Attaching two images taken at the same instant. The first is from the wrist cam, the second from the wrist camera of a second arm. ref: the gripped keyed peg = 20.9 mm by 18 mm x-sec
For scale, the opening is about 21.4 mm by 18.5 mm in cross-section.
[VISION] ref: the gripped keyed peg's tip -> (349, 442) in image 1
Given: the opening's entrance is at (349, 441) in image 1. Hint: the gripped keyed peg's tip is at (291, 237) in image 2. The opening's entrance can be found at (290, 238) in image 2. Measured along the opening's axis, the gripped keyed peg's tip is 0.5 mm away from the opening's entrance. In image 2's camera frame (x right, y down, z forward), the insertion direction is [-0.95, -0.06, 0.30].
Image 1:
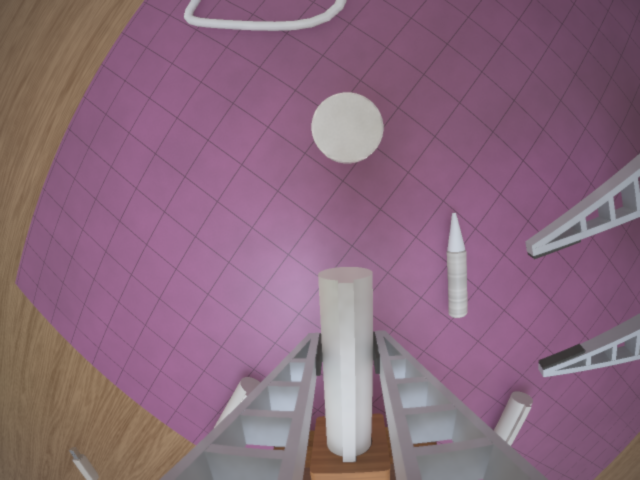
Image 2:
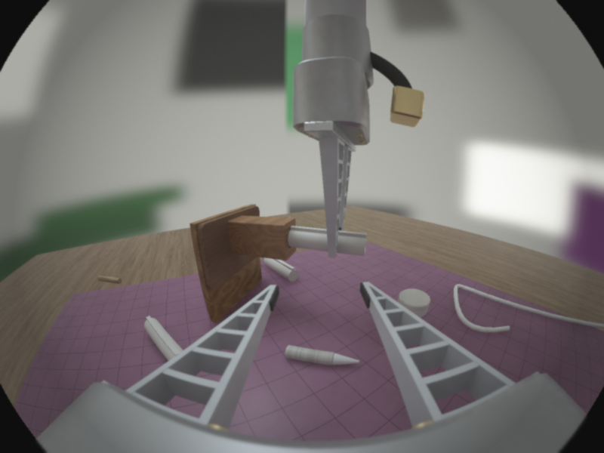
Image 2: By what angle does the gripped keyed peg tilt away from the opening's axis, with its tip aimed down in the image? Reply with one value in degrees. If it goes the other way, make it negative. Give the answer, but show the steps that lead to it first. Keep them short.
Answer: Tip at (291, 237)
50 mm back along its center line: (341, 243)
If it were straight, that would be at (341, 241)
The difference has a component of 1.8 px down in the image
At about 1.07 px/mm, that's 1.8 / 1.07 = 1.7 mm
Its tail end leans asin(1.7 / 50) = 2° that way, so its tip points up in the image
So: -2
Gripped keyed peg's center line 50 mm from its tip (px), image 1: (347, 336)
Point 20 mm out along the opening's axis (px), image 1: (347, 405)
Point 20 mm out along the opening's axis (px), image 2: (310, 240)
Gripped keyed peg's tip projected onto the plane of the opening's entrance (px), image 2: (290, 237)
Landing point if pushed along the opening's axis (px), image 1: (349, 443)
